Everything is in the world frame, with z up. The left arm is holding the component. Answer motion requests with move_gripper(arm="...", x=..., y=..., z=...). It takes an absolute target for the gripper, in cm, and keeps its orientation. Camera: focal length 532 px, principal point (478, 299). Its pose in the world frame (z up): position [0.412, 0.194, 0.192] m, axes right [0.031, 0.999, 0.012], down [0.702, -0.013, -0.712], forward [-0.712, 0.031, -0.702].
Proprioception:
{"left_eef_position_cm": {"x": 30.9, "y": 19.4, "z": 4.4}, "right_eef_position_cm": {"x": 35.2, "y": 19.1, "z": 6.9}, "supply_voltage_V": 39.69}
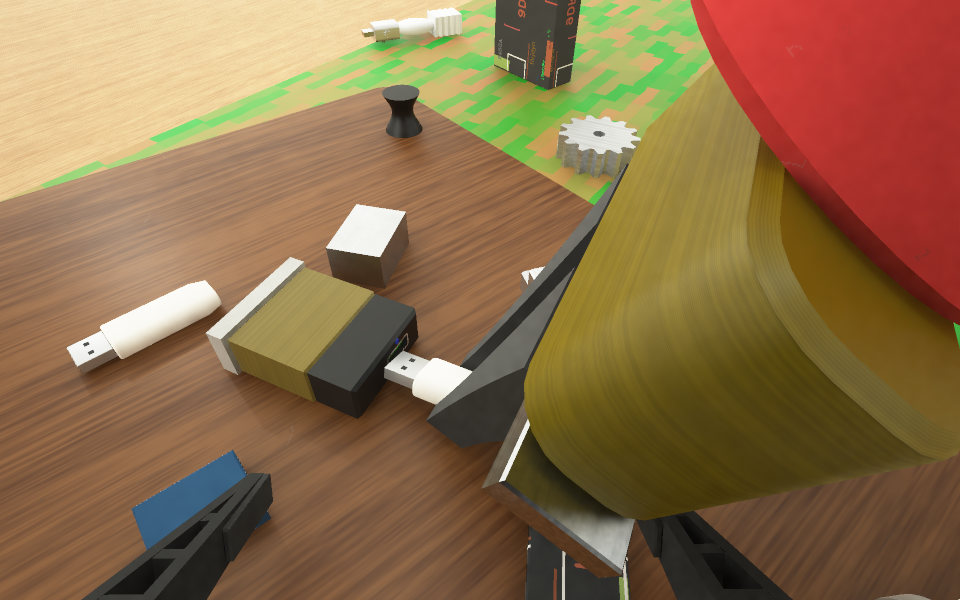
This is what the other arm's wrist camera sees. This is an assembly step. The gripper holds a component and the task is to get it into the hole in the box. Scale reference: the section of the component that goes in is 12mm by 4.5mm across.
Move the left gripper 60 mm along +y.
move_gripper(arm="left", x=30.9, y=25.4, z=4.4)
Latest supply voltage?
39.69 V
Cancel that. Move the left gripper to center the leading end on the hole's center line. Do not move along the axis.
move_gripper(arm="left", x=30.3, y=19.7, z=4.3)
